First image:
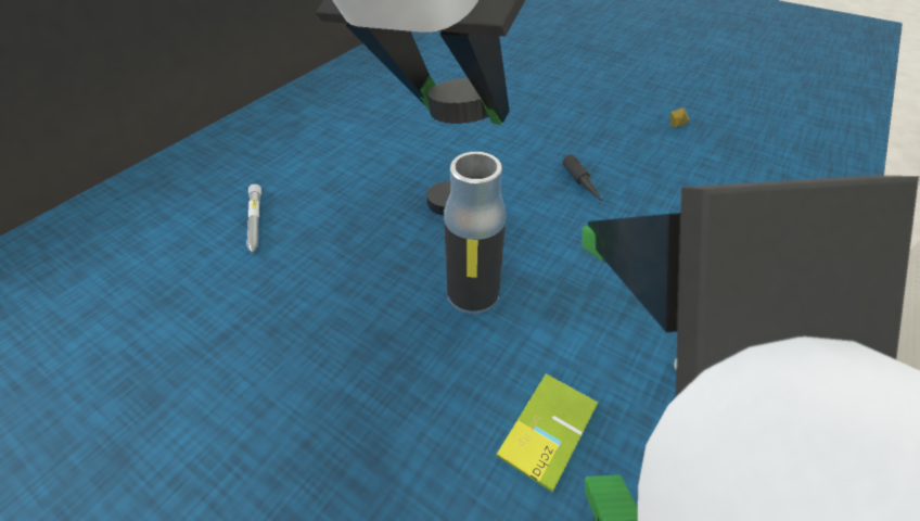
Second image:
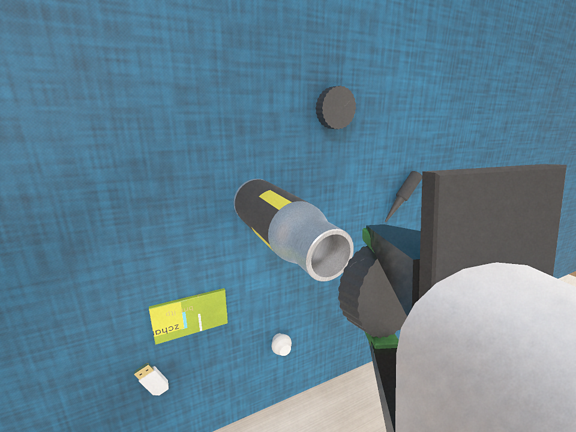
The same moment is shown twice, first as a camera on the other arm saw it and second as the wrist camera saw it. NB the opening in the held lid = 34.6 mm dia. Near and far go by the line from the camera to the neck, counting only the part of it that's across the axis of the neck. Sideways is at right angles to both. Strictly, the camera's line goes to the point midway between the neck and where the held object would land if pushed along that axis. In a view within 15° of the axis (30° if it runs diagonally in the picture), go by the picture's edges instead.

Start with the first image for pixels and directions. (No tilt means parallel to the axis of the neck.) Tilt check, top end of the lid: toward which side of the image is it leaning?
Left
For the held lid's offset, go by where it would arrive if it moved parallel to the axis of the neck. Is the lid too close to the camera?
Yes.
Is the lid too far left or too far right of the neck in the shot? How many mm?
Left, 8.0 mm
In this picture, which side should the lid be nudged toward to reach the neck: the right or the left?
It should be nudged toward the right.
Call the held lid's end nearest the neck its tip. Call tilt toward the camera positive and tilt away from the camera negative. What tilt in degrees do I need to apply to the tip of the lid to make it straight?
-8°
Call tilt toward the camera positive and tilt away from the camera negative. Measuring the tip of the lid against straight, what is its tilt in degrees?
+8°
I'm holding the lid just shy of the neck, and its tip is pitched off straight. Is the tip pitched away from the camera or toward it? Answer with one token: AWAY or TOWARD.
TOWARD
